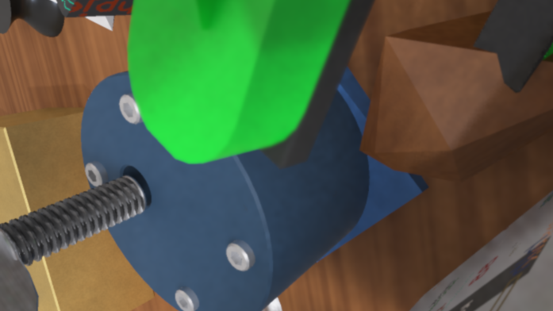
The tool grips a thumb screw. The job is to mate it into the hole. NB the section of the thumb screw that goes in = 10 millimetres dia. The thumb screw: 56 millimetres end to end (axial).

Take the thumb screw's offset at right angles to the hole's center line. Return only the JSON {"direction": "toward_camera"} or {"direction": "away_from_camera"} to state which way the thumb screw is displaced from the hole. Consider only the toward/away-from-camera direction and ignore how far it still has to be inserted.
{"direction": "toward_camera"}
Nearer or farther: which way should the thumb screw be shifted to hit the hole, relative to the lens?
Farther
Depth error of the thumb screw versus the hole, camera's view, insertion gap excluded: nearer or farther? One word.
nearer
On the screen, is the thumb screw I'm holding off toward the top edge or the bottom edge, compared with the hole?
bottom
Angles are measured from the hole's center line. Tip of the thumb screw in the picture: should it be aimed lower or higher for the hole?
higher
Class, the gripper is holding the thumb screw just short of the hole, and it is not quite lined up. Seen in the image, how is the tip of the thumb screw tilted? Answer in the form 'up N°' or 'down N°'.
down 2°
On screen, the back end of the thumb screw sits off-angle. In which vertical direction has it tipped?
Up
